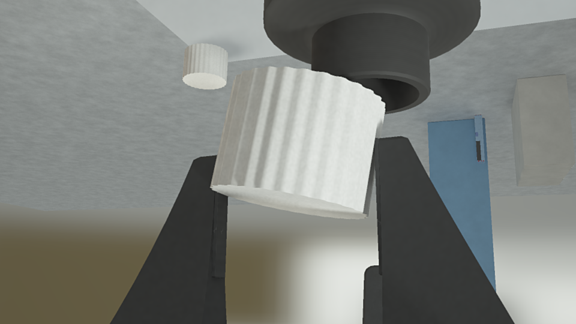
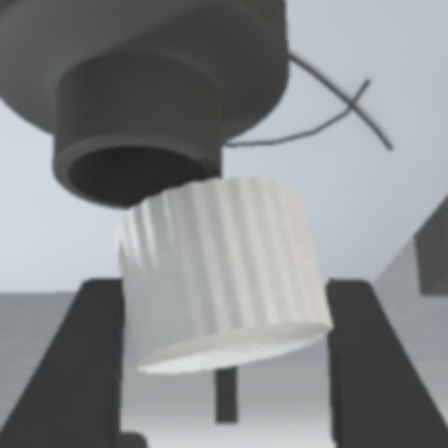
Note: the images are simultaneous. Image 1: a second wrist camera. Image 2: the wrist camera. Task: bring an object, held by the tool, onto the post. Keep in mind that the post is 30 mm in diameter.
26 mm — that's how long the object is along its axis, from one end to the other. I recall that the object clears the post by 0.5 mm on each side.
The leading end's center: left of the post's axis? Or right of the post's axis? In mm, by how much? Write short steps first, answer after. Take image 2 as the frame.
Leading end at [208, 220], post at [138, 179]
Gap along the axis ≈ 3.2 mm
Pushed straight on, it lands at [208, 205]
Its miss has a component of 69.8 px right
Scale that way ≈ 5.38 px/mm
Offset = 69.8 / 5.38 = 13.0 mm
=> right, 13.0 mm
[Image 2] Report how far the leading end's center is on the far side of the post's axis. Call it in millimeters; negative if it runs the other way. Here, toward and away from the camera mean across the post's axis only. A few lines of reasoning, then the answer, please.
Image 2: leading end at [208, 220], post at [138, 179]
Image 1: leading end at [308, 97], post at [369, 97]
Let g be the gap along the axis, d the offset away from image 2's camera, and s the offset to the right in image 2
s ≈ 13.0 mm
In image 2 it looks 7.4 mm out along the axis: 0.9 g + 0.43 d - 0.03 s = 7.4
In image 1 it looks -0.3 mm out along the axis: 0.93 g - 0.35 d + 0.05 s = -0.3
Solving: g = 3.2 mm, d = 11.3 mm
=> 11.3
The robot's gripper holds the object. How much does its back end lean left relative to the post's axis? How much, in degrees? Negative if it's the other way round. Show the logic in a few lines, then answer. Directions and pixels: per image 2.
Leading end at [208, 220]
20 mm back along its center line: [228, 319]
If it were straight, that would be at [210, 320]
The difference has a component of 17.8 px right
At about 5.37 px/mm, that's 17.8 / 5.37 = 3.3 mm
Its back end leans asin(3.3 / 20) = 9° that way, so its leading end points left
=> -9
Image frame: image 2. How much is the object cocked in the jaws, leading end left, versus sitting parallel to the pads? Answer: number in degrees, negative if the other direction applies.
11
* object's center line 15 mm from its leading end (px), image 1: [297, 157]
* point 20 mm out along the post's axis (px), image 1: [370, 174]
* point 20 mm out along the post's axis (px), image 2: [137, 287]
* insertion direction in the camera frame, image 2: [-0.02, -0.96, 0.27]
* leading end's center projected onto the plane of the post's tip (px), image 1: [309, 85]
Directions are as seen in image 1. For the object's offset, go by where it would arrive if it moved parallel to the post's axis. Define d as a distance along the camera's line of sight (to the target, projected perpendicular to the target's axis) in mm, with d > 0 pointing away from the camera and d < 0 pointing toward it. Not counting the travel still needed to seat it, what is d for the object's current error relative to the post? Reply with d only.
-8.4
